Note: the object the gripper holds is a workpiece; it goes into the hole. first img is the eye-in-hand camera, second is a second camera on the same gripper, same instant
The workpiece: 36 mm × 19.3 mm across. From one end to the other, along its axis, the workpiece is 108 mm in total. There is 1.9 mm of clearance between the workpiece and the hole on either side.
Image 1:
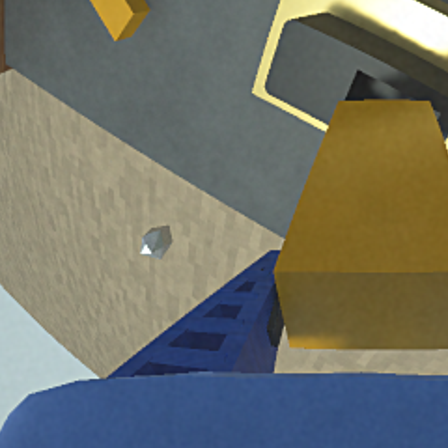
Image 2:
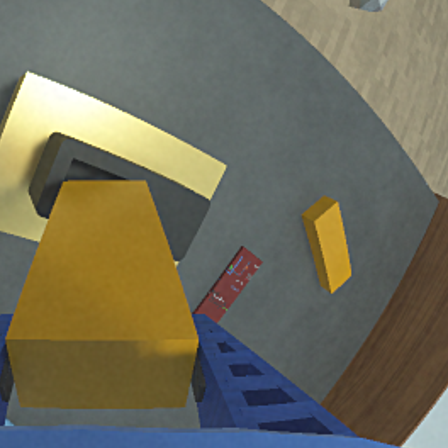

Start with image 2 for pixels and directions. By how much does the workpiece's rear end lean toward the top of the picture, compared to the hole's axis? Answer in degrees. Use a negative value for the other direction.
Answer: -2
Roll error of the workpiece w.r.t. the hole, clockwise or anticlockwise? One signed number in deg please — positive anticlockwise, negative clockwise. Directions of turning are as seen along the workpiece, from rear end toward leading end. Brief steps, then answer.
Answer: Across its leading end, its midline runs from (64, 201) to (145, 201)
Matched to the hole, that would run from (67, 185) to (140, 217)
So it's rolled about 25° anticlockwise
=> 25
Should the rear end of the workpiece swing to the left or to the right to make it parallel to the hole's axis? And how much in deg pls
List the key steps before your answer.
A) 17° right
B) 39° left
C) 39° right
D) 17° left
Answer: Leading end at (104, 201)
50 mm back along its center line: (104, 249)
If it were straight, that would be at (147, 243)
The difference has a component of 41.7 px to the left
At about 2.89 px/mm, that's 41.7 / 2.89 = 14.4 mm
Its rear end leans asin(14.4 / 50) = 17° that way, so its leading end points to the right
=> A
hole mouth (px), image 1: (387, 113)
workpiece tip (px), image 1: (384, 123)
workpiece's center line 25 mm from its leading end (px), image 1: (383, 144)
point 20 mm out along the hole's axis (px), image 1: (373, 128)
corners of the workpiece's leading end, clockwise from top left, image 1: (338, 100), (429, 100), (427, 145), (340, 145)
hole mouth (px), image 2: (101, 194)
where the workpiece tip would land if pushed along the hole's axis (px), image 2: (97, 194)
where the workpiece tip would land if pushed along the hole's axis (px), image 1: (392, 114)
